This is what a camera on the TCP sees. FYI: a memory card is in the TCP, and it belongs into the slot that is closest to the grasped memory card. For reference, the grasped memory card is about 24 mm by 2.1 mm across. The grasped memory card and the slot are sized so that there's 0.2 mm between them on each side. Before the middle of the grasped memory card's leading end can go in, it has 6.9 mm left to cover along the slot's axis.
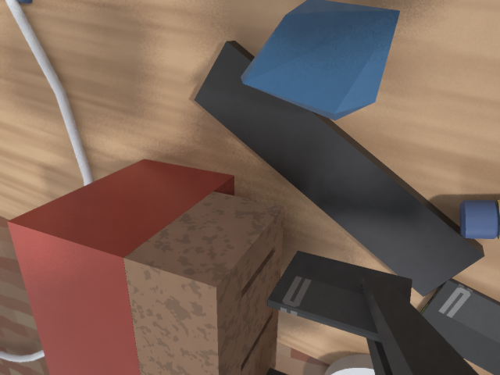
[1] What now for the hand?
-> It's lined up and straight, so slide it straight in.
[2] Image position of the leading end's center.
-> x=283, y=275
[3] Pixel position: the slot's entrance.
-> x=260, y=269
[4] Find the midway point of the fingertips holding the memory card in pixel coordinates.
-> x=370, y=289
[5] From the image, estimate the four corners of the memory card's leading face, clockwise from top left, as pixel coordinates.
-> x=297, y=250, x=296, y=256, x=266, y=306, x=267, y=299
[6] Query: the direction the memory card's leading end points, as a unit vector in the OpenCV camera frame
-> [-0.91, -0.18, 0.37]
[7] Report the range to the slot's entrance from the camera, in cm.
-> 10.8 cm
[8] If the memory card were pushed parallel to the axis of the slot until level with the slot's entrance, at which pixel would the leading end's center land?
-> x=260, y=269
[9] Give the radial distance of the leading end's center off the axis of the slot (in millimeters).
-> 0 mm
